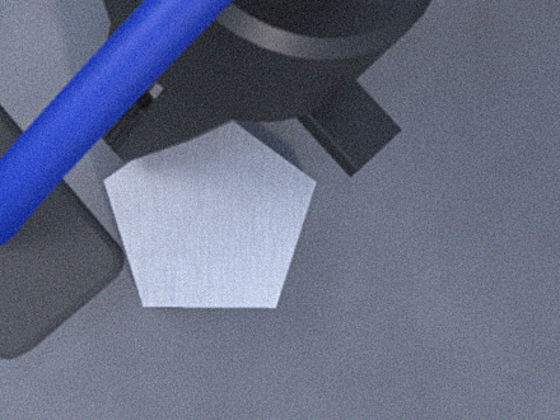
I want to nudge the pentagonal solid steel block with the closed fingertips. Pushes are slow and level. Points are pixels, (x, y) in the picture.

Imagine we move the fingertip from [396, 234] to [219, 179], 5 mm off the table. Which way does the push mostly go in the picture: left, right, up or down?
left

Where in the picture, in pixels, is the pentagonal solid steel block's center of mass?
[208, 217]

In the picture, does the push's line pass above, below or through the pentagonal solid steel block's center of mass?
Above it

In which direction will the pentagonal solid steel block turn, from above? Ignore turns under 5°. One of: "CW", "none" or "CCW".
CCW
